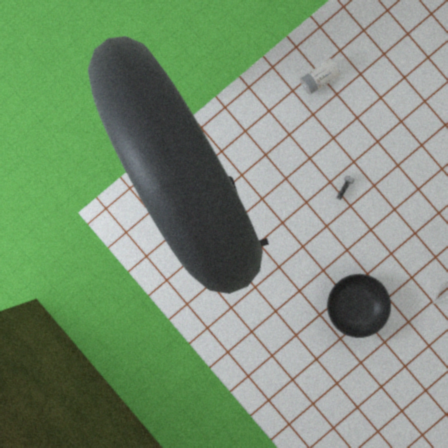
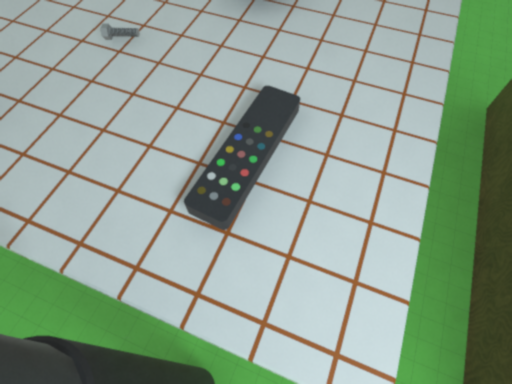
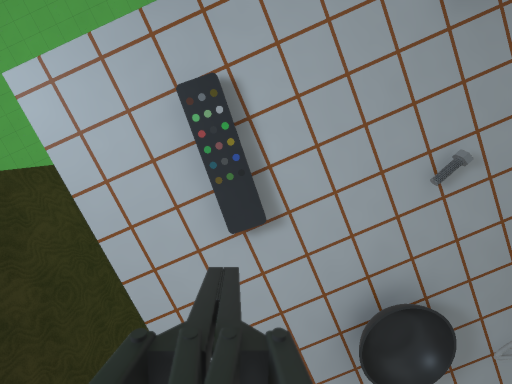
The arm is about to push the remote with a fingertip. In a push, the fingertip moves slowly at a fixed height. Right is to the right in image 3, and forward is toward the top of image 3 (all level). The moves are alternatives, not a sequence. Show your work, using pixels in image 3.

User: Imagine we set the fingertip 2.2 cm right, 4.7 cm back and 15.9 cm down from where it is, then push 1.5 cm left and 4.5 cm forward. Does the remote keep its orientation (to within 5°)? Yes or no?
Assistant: Center of mass: [224, 157]
Path: [256, 247] to [242, 207]
The line of the push goes through the center of mass.
That leaves almost no lever to turn it.
Answer: Yes

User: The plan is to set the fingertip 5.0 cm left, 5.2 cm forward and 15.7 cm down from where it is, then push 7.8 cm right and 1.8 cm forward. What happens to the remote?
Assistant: Center of mass: [224, 157]
Path: [185, 156] to [262, 139]
Looking along the push, its line passes 0.9 cm left of the center of mass.
Pushing on the left turns it clockwise.
Answer: It slides, and turns clockwise by about 45° (seen from above).

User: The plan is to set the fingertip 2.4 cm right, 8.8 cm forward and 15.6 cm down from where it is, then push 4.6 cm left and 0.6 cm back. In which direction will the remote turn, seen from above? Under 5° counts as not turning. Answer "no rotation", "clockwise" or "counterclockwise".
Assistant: Center of mass: [224, 157]
Path: [259, 120] to [212, 126]
Looking along the push, its line passes 3.2 cm right of the center of mass.
Pushing on the right turns it counterclockwise.
Answer: counterclockwise

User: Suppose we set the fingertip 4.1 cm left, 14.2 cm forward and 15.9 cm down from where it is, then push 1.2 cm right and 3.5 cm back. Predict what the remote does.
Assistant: Center of mass: [224, 157]
Path: [191, 62] to [204, 100]
Looking along the push, its line passes 0.1 cm left of the center of mass.
That leaves almost no lever to turn it.
Answer: It slides along with almost no turn.

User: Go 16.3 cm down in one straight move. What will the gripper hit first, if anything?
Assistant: Path of the gripper's tip: [223, 279] to [236, 205]
Height above the table: 16.5 cm to 0.3 cm
After 14.9 cm, a finger hits the remote at [236, 214].
Answer: The remote
